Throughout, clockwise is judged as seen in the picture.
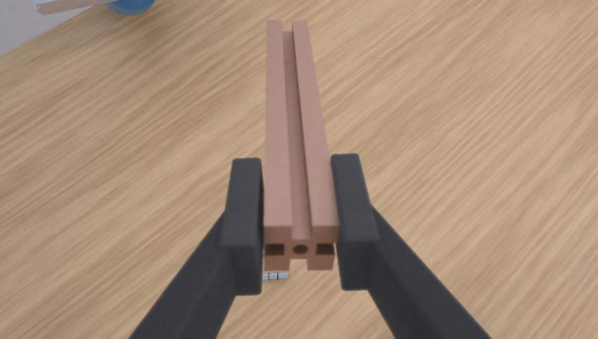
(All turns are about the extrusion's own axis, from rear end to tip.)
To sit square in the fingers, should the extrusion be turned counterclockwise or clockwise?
counterclockwise
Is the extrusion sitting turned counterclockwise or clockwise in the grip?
clockwise
